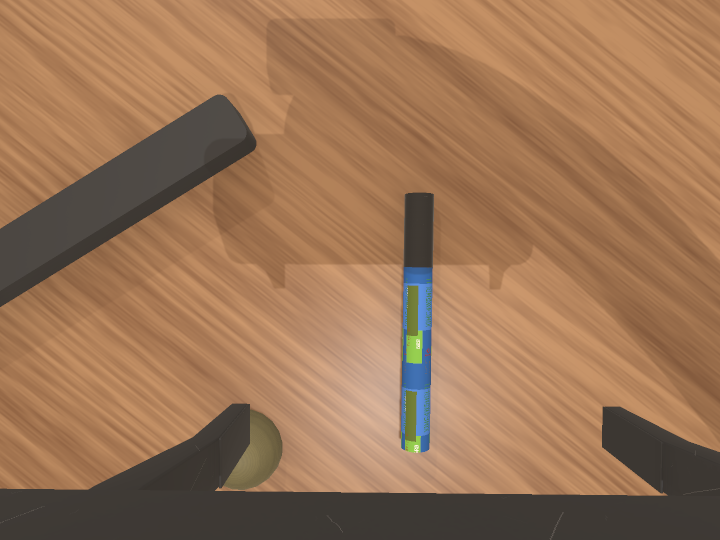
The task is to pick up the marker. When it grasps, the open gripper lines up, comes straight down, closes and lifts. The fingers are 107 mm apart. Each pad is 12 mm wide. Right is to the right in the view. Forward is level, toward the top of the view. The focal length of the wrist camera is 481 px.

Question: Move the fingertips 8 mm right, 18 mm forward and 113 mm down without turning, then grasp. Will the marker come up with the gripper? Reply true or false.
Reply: false

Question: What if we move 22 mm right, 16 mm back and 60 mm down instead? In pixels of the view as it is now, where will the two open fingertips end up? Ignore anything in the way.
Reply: [334, 414] and [584, 416]

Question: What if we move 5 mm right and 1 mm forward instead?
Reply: [266, 421] and [618, 424]

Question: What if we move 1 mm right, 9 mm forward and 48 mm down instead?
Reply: [281, 362] and [546, 364]

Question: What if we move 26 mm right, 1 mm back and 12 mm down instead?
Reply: [337, 415] and [665, 418]
